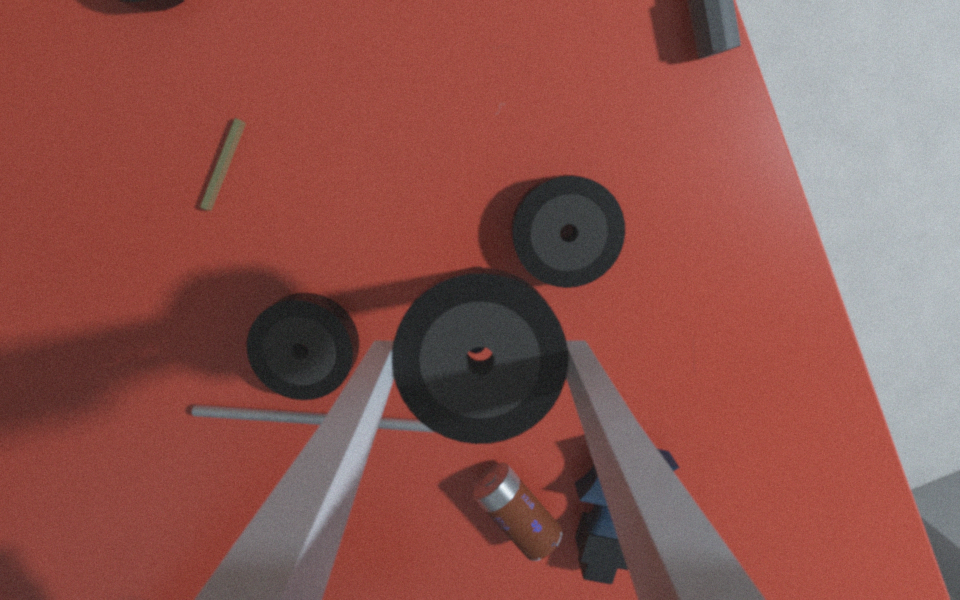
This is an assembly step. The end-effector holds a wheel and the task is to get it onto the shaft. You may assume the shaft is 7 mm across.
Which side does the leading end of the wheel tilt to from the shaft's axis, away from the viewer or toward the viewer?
away
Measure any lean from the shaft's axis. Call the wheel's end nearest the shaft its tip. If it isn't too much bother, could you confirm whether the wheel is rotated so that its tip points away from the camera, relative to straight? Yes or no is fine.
Yes
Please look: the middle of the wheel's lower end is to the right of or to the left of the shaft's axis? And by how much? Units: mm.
1 mm right
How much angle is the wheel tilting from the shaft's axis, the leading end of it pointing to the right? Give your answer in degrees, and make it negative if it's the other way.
0
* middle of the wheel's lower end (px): (480,347)
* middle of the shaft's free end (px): (475,344)
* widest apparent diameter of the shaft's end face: 21 px
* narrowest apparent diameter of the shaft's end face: 19 px
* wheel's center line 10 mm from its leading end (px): (480,355)
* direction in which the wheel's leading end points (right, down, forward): [0.00, -0.17, 0.99]
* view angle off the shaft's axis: 19 degrees
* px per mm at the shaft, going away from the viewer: 2.8
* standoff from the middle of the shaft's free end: 2 mm
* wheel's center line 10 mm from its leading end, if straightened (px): (479,357)
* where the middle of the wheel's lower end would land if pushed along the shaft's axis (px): (480,345)
